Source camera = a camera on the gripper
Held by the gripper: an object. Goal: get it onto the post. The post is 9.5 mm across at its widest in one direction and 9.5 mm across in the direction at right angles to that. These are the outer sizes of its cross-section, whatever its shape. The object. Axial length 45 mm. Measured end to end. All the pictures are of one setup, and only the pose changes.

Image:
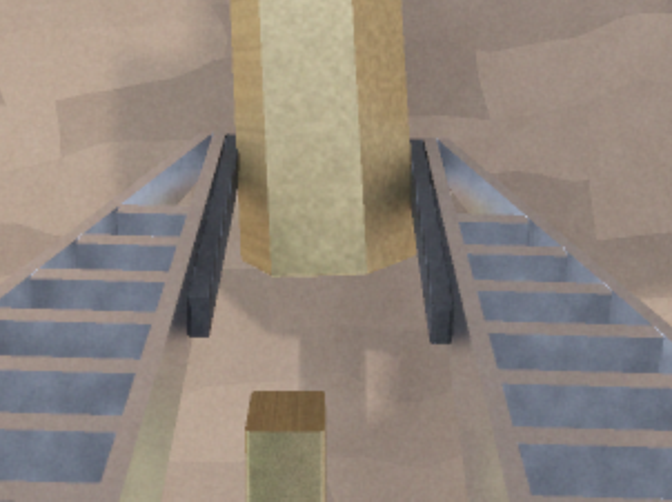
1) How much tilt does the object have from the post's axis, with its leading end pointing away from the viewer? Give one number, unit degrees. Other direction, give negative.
-9

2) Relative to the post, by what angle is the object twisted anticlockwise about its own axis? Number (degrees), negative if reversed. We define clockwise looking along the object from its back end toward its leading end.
+24

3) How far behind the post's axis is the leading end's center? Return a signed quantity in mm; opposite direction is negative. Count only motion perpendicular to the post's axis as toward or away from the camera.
-0.4

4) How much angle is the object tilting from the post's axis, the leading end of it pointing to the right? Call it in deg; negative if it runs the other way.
+3
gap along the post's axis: 19.2 mm

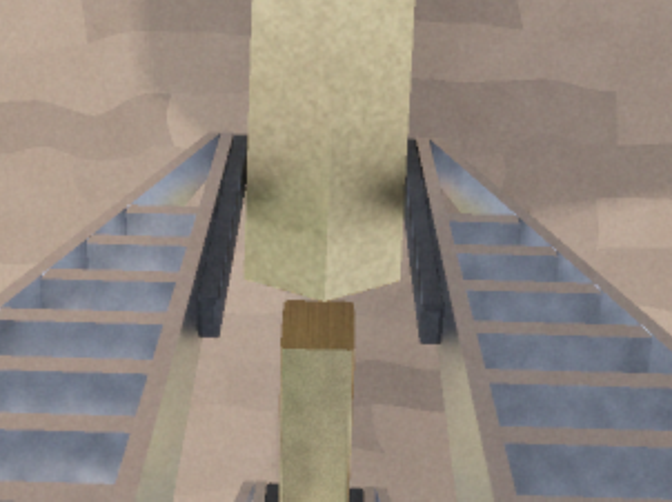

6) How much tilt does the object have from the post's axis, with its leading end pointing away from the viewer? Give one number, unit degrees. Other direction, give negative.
-11

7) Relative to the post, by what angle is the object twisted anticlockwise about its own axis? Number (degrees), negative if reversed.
+3

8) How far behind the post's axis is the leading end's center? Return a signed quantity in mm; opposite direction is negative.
-2.0

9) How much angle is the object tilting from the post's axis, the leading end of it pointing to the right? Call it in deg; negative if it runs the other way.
-1
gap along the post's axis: 11.0 mm

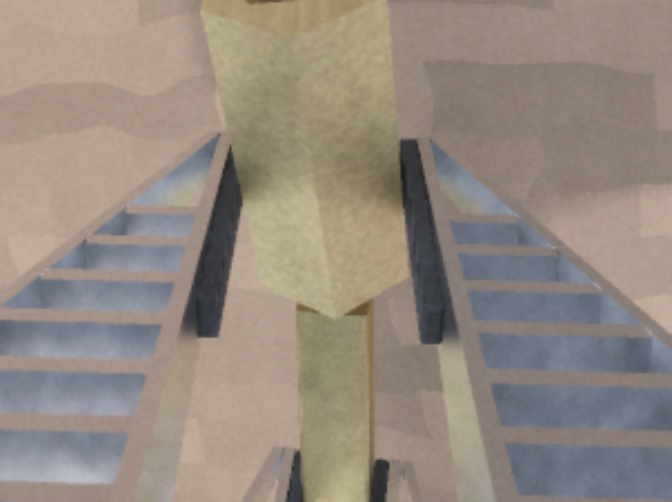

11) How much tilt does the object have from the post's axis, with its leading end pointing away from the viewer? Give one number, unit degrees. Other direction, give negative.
+18

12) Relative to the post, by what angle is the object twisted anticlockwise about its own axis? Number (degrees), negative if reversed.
+7

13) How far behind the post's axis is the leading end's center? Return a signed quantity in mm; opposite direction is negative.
-0.1

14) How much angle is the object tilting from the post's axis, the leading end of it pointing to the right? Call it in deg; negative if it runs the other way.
+5
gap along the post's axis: 6.6 mm

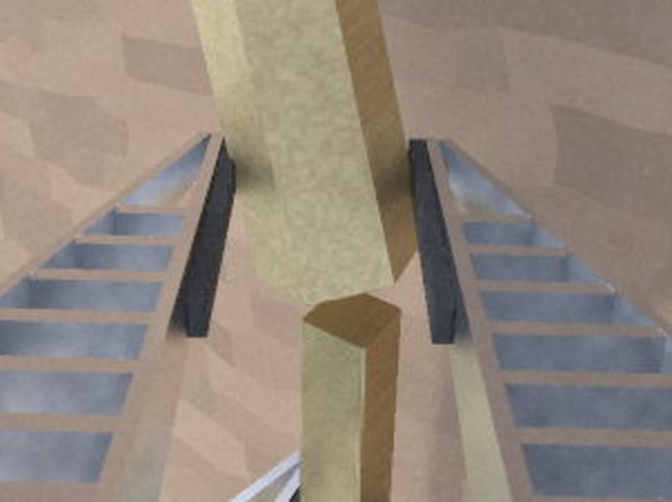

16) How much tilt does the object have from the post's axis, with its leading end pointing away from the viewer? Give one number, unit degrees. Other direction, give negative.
-6

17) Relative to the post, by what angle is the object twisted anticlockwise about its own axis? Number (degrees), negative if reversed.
+9

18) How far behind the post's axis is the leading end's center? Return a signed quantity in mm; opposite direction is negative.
+0.9

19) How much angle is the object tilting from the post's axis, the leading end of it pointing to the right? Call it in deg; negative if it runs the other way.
+13
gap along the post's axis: 7.4 mm

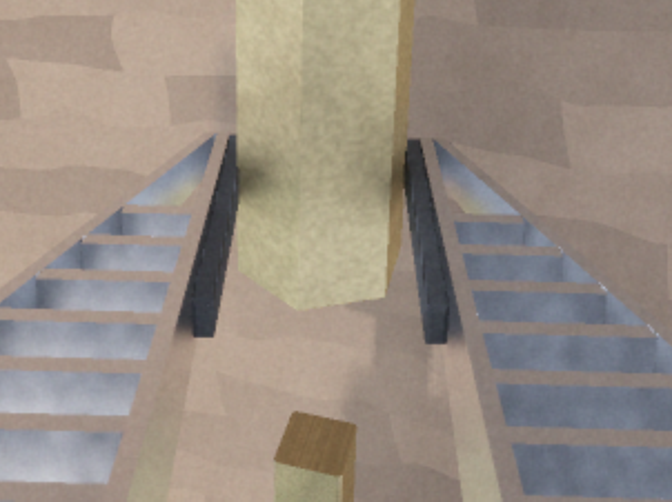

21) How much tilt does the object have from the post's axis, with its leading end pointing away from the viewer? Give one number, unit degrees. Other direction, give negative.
0

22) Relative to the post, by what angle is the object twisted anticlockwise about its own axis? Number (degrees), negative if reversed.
0

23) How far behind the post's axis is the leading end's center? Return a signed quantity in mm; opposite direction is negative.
+0.1

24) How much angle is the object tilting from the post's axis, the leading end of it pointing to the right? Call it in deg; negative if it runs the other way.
0
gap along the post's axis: 29.0 mm

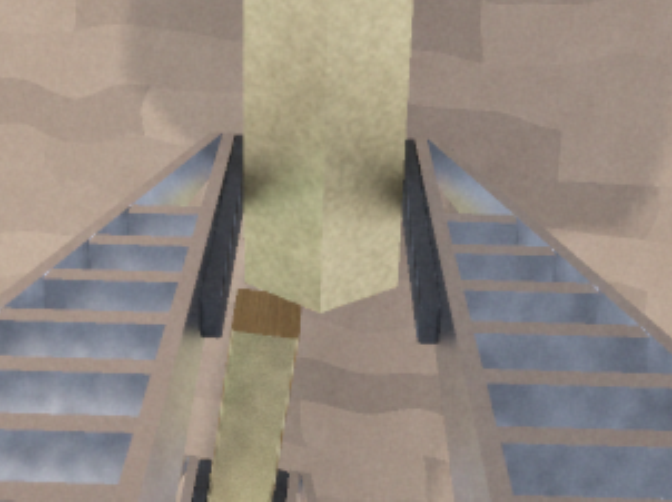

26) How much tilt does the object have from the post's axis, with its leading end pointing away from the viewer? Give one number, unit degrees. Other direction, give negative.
+1

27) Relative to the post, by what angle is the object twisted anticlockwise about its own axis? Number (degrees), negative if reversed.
0

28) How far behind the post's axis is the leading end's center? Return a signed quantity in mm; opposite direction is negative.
-8.8

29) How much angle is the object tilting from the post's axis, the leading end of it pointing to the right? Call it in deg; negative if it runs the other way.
+7
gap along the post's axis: 15.9 mm

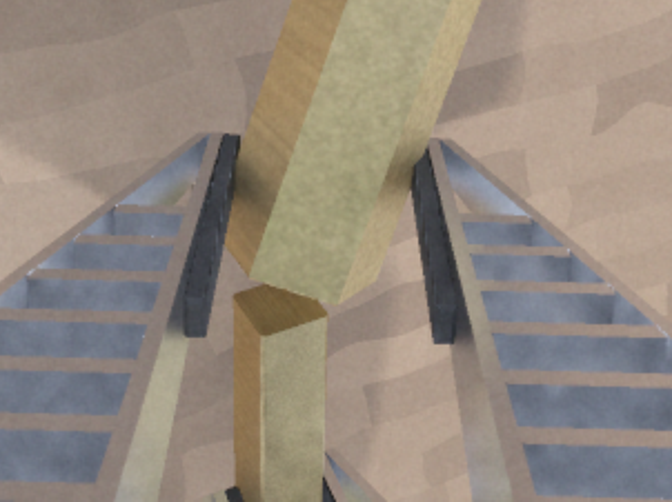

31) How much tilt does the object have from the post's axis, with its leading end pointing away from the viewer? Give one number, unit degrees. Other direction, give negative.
-9

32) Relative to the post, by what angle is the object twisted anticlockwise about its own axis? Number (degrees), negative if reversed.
+1

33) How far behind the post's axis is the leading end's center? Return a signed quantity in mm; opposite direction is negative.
-1.3

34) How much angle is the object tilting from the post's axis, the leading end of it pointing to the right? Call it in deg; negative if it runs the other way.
-18
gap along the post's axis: 8.0 mm

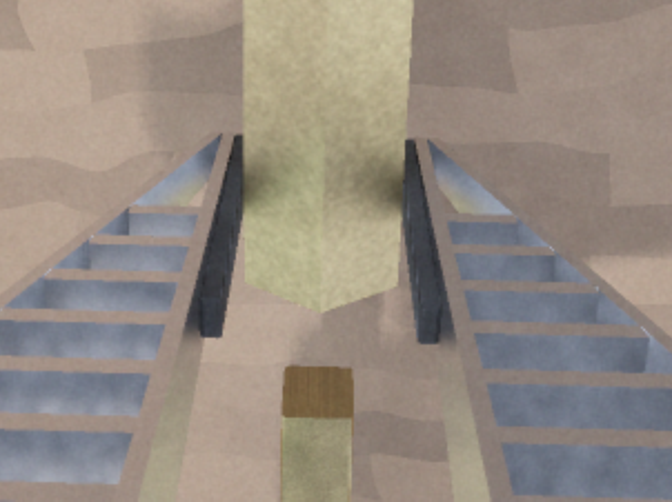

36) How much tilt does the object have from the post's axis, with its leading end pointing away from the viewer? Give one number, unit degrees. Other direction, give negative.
0

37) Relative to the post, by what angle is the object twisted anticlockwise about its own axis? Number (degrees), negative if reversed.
0

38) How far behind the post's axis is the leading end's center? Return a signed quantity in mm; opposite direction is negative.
0.0

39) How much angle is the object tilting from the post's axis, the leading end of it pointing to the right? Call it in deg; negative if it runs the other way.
0
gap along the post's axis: 20.6 mm
